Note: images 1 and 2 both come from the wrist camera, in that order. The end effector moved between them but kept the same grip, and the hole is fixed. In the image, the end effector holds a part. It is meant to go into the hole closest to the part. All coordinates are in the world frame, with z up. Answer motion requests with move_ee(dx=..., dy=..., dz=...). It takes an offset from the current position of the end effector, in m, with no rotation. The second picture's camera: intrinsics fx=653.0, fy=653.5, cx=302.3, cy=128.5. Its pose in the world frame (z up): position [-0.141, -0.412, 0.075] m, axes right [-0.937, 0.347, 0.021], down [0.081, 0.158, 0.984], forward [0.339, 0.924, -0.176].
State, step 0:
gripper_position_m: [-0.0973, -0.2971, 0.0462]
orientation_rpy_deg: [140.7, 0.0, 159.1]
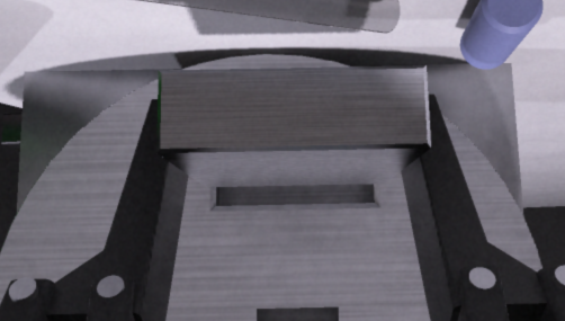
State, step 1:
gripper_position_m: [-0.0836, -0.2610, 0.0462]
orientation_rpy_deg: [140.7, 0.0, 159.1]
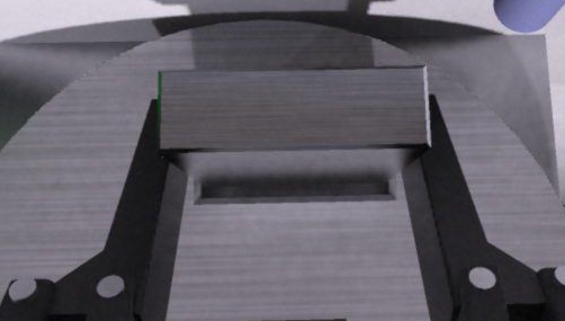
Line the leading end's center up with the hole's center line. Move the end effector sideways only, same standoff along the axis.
move_ee(dx=0.0001, dy=0.0000, dz=0.0008)
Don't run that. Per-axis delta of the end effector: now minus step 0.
[0.0137, 0.0361, 0.0000]
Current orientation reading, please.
[140.7, 0.0, 159.1]
